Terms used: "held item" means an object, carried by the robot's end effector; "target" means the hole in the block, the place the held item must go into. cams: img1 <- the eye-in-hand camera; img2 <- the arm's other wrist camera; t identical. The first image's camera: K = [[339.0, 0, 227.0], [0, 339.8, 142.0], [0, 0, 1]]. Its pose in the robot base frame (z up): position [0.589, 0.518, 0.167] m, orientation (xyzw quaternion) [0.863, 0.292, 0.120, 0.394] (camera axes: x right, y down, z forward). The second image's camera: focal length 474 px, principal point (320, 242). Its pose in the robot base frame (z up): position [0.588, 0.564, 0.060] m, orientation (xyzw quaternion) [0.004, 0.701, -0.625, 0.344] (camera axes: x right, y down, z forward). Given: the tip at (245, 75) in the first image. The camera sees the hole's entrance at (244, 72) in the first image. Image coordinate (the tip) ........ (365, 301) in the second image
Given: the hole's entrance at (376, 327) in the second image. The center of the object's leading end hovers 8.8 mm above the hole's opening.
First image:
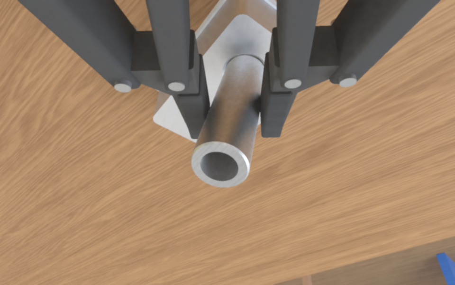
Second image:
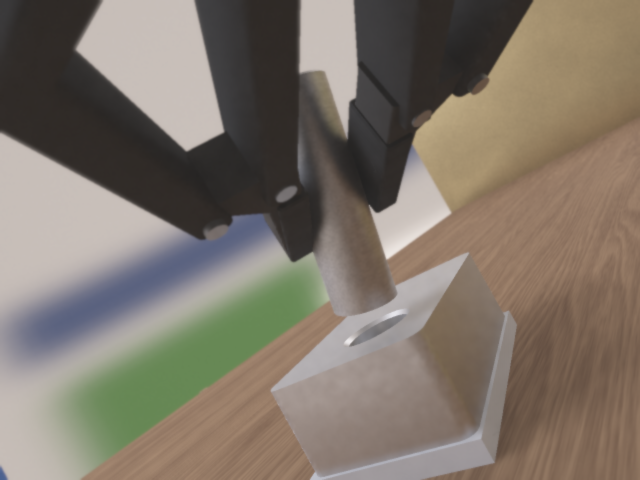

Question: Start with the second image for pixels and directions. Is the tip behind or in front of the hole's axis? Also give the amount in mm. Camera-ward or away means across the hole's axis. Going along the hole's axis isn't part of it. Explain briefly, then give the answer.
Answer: The second image: tip at (365, 301), hole at (376, 327)
The first image: tip at (245, 75), hole at (244, 72)
Let g be the gap along the axis, d the offset away from the second image's camera, and s the offset to the right in the second image
s ≈ 0.9 mm
In the second image it looks 7.6 mm out along the axis: 0.98 g + 0.19 d = 7.6
In the first image it looks 1.0 mm out along the axis: 0.6 g + 0.78 d - 0.17 s = 1.0
Solving: g = 8.8 mm, d = -5.3 mm
=> In front, 5.3 mm
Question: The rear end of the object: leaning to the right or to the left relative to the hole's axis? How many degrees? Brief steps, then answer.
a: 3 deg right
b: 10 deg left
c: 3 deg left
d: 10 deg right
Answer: Tip at (365, 301)
50 mm back along its center line: (307, 130)
If it were straight, that would be at (279, 148)
The difference has a component of 31.7 px to the right
At about 3.62 px/mm, that's 31.7 / 3.62 = 8.8 mm
Its rear end leans asin(8.8 / 50) = 10° that way, so its tip points to the left
=> d
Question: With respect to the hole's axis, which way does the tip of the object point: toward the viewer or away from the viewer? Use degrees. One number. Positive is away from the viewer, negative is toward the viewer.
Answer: 9
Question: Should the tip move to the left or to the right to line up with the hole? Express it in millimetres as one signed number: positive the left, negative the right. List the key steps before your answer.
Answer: Tip at (365, 301), hole at (376, 327)
Gap along the axis ≈ 8.8 mm
Pushed straight in, it lands at (380, 328)
Its miss has a component of 3.1 px to the right
Scale that way ≈ 3.47 px/mm
Offset = 3.1 / 3.47 = 0.9 mm
=> 0.9
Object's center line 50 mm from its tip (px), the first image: (226, 141)
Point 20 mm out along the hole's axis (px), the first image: (245, 100)
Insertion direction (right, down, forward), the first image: [0.02, -0.75, 0.66]
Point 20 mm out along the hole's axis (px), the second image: (342, 267)
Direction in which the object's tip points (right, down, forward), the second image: [0.32, 0.93, 0.14]
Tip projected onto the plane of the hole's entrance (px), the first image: (245, 63)
